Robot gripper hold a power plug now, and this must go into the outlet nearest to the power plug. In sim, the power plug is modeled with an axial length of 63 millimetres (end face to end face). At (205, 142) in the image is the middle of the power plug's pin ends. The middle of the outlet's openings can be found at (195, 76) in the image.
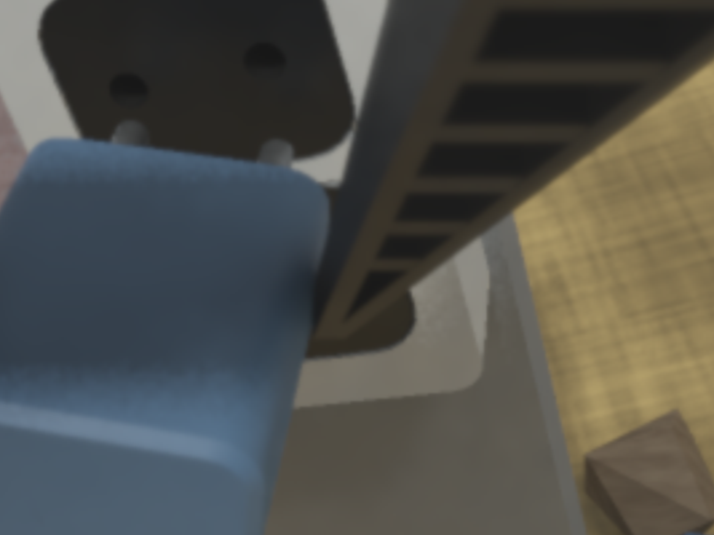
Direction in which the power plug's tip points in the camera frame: [0.24, -0.66, 0.71]
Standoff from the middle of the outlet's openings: 6.0 mm
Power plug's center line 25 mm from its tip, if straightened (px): (161, 258)
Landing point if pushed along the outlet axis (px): (214, 117)
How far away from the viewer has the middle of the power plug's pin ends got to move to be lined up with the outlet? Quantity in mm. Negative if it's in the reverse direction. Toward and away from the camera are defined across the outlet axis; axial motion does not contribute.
-4.7
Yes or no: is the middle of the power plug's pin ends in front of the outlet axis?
No
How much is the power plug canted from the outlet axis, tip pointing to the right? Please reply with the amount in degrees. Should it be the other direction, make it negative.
0
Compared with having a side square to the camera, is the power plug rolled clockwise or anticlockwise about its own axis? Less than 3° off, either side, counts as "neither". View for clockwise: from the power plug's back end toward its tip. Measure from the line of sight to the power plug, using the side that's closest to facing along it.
Anticlockwise
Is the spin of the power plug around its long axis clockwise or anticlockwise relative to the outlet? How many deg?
21° clockwise
